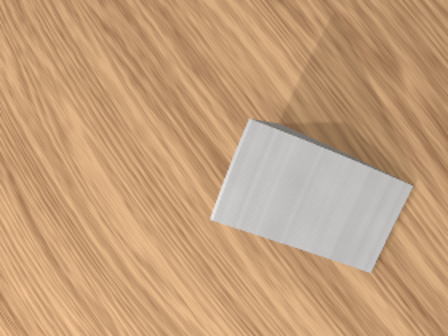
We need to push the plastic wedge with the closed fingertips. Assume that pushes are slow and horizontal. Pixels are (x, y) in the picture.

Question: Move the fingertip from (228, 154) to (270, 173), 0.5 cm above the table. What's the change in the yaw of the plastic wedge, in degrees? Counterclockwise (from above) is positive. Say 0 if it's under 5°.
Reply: 0

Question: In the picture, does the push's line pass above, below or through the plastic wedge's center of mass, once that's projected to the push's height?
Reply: Through it

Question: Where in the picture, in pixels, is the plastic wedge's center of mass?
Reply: (297, 189)

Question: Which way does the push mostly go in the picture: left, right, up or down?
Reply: right
